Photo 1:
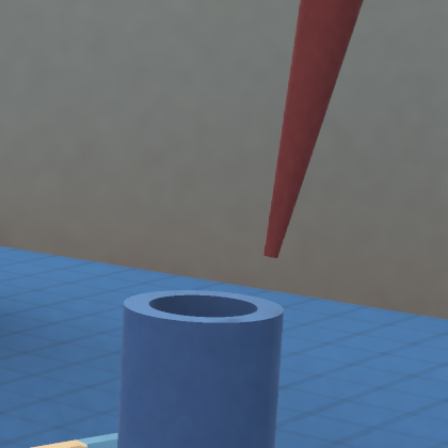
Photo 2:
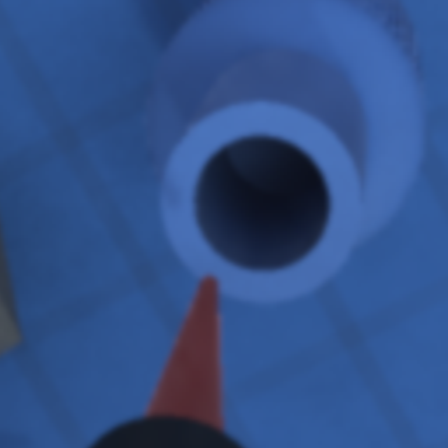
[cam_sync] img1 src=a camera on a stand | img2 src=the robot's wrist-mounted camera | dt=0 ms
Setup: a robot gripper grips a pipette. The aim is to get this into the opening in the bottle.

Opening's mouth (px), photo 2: [261, 204]
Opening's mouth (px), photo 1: [203, 305]
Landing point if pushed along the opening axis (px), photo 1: [267, 310]
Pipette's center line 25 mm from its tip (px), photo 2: [185, 417]
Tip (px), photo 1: [270, 256]
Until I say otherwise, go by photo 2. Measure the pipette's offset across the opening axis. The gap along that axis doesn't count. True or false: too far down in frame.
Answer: True
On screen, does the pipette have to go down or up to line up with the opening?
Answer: Up
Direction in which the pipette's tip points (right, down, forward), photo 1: [-0.19, 0.97, 0.17]
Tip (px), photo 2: [209, 283]
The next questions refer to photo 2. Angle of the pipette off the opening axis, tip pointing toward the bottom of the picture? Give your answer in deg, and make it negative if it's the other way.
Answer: -11
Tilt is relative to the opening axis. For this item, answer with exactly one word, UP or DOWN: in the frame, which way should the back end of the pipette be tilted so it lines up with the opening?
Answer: UP
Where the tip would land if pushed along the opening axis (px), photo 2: [215, 267]
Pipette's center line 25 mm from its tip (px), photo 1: [321, 40]
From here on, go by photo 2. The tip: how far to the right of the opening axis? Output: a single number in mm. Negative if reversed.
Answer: -4
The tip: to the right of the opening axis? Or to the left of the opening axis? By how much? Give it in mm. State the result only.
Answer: Left, 4 mm
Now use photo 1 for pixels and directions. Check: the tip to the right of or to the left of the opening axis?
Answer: Right
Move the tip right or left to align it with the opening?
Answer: Left
